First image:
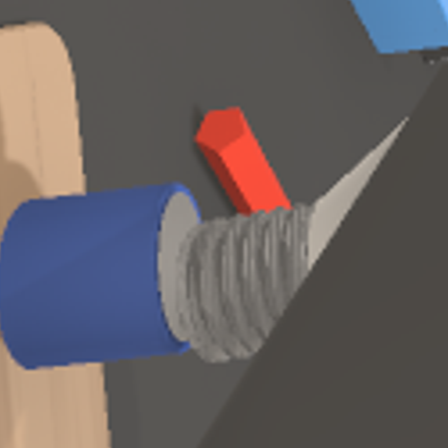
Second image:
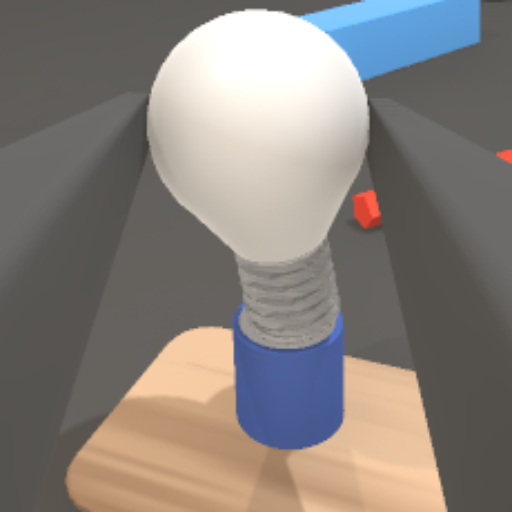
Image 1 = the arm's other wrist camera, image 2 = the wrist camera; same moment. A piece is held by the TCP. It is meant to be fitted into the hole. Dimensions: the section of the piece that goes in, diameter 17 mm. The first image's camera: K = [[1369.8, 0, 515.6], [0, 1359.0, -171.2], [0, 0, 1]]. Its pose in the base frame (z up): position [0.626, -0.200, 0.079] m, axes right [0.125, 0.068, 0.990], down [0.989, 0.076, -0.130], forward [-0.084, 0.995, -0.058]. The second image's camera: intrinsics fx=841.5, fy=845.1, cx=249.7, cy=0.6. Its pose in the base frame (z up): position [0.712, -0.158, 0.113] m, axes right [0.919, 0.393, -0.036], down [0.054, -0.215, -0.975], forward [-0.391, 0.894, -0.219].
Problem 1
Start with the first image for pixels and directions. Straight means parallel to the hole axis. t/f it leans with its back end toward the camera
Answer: true
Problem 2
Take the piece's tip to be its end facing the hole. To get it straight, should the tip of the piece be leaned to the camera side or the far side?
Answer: Lean it 9° to the camera side.
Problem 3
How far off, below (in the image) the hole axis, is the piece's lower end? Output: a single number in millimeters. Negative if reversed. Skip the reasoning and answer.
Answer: 3.4
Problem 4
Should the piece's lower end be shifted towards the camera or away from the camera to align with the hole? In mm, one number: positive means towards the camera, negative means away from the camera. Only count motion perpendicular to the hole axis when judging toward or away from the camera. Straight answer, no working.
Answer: -2.9
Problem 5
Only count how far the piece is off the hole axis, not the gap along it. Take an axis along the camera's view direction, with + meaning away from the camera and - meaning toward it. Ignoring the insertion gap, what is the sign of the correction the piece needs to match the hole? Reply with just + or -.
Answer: +
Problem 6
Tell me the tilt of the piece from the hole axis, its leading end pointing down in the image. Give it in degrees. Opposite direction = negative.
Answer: 4
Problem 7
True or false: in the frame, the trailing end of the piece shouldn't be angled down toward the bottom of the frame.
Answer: False
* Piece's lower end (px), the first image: (205, 291)
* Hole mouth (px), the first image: (183, 265)
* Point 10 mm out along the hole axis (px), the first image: (261, 257)
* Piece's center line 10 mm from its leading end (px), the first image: (281, 278)
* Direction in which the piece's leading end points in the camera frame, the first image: [-0.96, 0.23, 0.18]
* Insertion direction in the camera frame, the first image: [-0.99, 0.13, 0.06]
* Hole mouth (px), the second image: (287, 318)
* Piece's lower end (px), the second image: (294, 314)
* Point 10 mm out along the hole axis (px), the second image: (286, 269)
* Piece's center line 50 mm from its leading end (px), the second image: (245, 56)
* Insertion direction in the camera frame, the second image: [0.04, 0.98, 0.22]
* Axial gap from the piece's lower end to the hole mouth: 3.7 mm
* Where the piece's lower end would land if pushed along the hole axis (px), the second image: (294, 332)
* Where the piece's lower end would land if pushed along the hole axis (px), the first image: (176, 295)
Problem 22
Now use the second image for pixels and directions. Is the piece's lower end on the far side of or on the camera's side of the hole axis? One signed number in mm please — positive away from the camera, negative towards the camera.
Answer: -4.3
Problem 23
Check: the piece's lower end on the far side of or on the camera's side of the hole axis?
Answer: Camera's side
